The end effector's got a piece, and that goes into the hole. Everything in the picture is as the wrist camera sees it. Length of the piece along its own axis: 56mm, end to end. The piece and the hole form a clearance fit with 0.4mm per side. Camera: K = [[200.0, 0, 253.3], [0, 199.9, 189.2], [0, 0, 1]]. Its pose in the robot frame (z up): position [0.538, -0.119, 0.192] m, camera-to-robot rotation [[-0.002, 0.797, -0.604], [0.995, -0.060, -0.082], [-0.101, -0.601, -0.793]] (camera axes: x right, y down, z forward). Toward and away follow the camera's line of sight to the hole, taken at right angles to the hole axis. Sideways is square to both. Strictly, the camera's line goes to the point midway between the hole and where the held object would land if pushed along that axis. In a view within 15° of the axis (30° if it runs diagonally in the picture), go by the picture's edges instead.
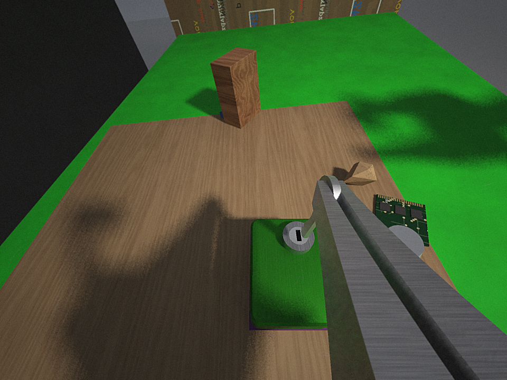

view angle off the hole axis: 27°
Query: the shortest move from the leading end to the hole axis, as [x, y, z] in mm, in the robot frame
[-4.8, 0.0, 0.0]
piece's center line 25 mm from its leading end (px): (314, 216)
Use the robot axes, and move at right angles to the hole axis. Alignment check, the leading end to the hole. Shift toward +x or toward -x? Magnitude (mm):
4.8 mm -x
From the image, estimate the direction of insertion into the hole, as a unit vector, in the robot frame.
[0.00, -0.10, -0.99]
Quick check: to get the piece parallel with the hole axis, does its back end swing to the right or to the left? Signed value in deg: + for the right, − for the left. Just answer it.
-4
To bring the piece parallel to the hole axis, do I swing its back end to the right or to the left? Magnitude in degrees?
4° left
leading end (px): (303, 233)
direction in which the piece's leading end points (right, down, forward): [-0.07, 0.57, 0.82]
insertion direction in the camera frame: [0.00, 0.60, 0.80]
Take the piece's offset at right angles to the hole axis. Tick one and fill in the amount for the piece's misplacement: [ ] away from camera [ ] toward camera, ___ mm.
Toward camera, 4.2 mm
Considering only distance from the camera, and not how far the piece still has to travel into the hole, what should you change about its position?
Move it farther from the camera
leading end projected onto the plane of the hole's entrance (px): (299, 241)
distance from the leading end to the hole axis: 4.8 mm
